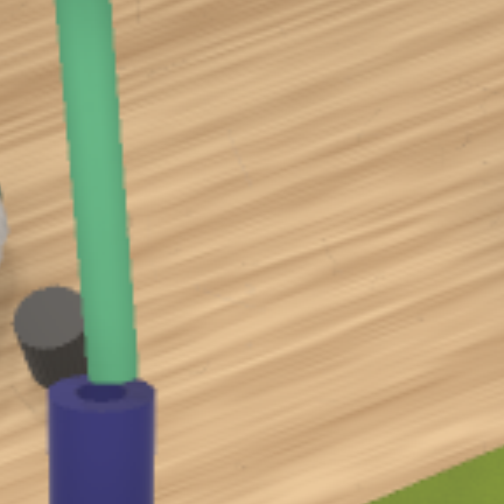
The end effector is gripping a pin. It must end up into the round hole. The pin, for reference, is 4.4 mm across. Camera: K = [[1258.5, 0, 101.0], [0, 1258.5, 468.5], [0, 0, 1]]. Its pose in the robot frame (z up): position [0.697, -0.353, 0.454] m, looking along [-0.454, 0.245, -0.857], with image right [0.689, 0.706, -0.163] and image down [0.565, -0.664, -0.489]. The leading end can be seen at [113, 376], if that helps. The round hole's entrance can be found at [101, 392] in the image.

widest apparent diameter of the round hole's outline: 54 px
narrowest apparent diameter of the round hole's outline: 19 px
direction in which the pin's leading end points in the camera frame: [0.08, 0.94, 0.33]
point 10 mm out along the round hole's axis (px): [101, 276]

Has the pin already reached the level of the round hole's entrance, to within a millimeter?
yes
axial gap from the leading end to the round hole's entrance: 0.4 mm
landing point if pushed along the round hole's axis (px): [113, 381]
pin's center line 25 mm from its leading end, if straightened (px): [115, 73]

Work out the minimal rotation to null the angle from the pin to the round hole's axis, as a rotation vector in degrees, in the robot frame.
[0, 5, -3]

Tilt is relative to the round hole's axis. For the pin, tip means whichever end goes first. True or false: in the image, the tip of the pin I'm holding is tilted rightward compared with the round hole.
True

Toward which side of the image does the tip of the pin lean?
Right

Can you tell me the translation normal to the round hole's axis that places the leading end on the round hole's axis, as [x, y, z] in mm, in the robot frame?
[1.0, -2.1, 1.8]

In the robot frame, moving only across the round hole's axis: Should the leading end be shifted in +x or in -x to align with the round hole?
+x

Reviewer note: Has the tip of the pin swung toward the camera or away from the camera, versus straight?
The tip has swung 4° toward the camera.

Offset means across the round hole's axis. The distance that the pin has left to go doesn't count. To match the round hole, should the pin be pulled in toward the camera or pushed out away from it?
Pulled in

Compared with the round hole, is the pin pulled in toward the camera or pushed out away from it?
Pushed out

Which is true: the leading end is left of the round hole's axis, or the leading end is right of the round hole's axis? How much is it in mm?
right, 1.0 mm
